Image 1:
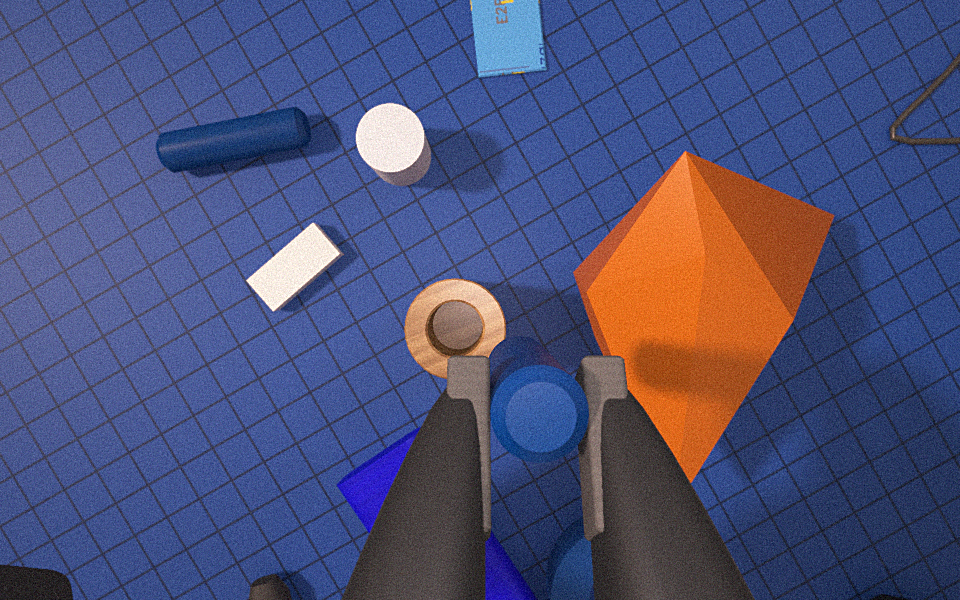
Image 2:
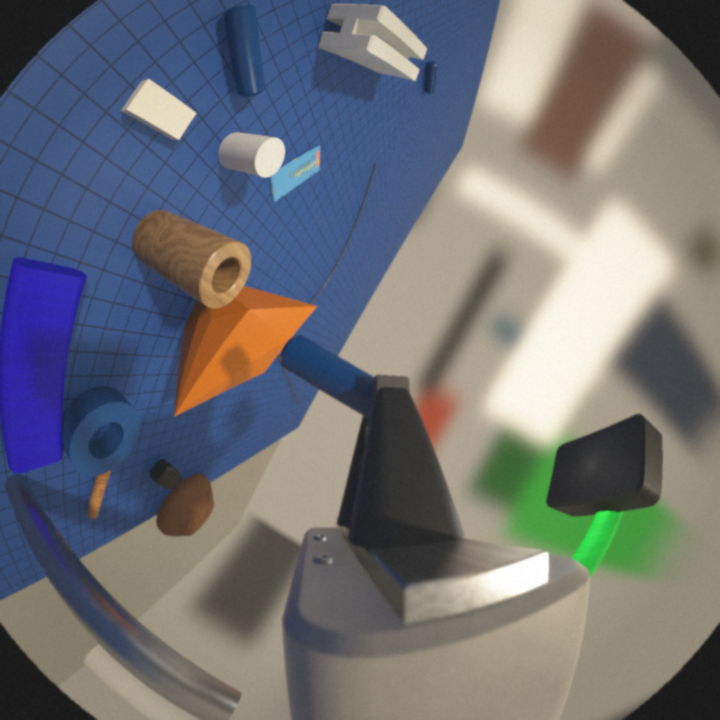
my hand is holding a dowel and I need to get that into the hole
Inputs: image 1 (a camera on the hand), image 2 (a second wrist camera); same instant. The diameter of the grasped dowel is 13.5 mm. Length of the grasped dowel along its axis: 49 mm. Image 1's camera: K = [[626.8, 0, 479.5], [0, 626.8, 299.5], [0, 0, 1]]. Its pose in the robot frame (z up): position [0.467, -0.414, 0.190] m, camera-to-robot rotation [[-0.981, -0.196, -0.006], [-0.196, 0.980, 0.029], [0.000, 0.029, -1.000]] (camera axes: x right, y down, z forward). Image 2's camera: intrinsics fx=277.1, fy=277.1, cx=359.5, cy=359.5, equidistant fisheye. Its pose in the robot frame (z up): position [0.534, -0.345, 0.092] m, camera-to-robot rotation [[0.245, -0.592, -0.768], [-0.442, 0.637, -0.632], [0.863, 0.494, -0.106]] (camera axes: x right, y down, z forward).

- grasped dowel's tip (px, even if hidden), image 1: (518, 366)
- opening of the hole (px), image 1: (455, 329)
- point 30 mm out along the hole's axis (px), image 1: (449, 340)
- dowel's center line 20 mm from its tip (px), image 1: (525, 381)
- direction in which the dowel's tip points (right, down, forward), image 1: [0.00, -0.03, 1.00]
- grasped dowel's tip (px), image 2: (287, 348)
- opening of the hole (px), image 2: (227, 276)
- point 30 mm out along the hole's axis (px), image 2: (289, 311)
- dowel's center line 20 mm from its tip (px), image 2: (334, 376)
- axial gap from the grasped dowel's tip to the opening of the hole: 0.0321 m
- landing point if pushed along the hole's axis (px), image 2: (226, 310)
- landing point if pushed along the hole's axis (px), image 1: (511, 350)
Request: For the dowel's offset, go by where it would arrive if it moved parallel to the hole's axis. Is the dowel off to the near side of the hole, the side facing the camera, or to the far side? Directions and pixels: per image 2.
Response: far
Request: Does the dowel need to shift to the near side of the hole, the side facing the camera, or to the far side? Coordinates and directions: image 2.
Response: near
